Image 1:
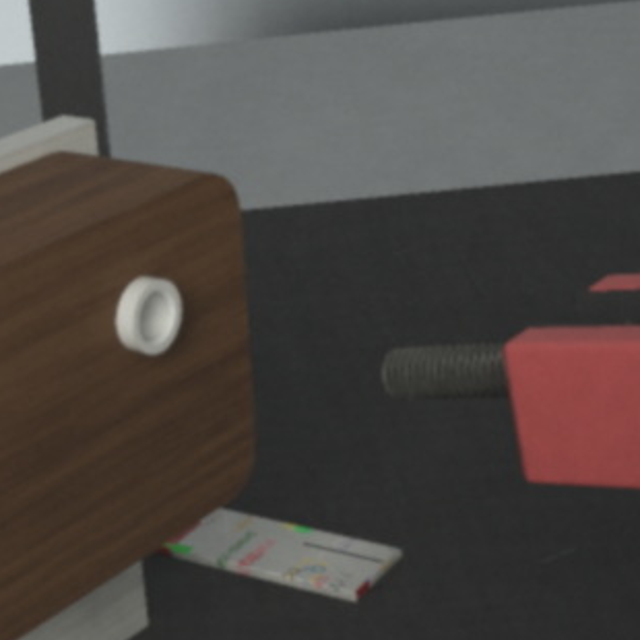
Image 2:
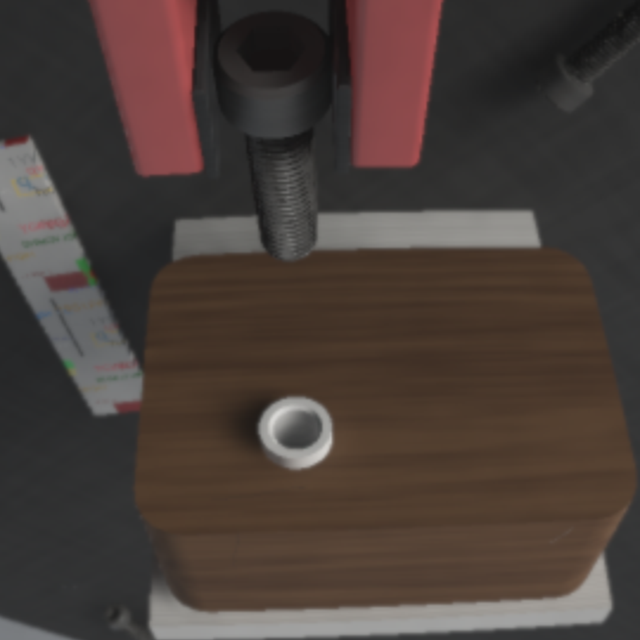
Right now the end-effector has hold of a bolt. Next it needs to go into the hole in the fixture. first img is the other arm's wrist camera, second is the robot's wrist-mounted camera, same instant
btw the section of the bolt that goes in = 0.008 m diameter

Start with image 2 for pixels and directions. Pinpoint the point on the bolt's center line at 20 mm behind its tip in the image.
[281, 152]

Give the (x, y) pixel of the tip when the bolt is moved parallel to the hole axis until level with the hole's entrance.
[299, 426]

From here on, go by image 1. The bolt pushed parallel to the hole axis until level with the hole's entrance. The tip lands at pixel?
[154, 319]

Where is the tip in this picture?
[396, 373]

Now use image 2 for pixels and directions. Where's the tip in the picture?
[289, 237]

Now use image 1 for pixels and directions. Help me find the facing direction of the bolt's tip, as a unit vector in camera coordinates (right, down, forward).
[-0.72, -0.05, 0.69]

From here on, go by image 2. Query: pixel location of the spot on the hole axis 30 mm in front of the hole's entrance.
[288, 321]

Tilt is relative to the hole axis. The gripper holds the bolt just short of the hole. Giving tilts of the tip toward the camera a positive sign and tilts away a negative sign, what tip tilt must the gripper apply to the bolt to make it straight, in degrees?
+13°

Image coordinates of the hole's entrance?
[295, 427]

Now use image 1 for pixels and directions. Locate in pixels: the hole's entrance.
[157, 317]

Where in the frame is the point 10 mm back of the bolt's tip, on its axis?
[452, 371]

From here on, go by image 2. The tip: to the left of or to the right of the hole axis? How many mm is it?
0.7 mm right

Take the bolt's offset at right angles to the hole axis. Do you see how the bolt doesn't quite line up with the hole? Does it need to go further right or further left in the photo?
It needs to go further left.

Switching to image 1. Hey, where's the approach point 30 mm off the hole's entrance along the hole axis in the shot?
[300, 349]

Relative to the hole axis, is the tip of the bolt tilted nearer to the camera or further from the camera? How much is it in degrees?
5° further
